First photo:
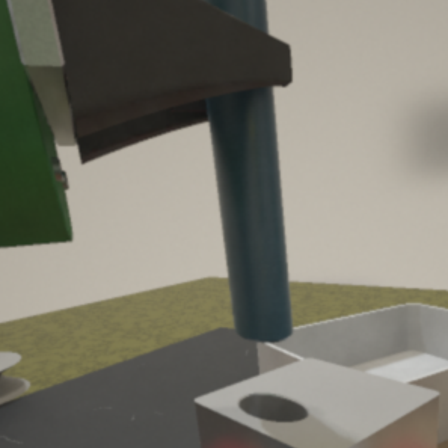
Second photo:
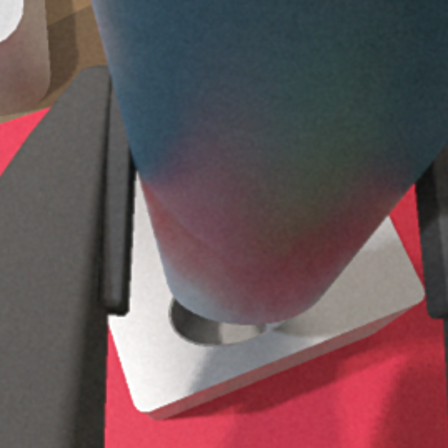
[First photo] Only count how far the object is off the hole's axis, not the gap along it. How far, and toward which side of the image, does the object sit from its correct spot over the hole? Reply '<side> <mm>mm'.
left 0.9mm

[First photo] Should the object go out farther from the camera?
Yes

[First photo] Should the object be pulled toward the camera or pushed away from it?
pushed

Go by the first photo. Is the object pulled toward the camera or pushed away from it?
pulled
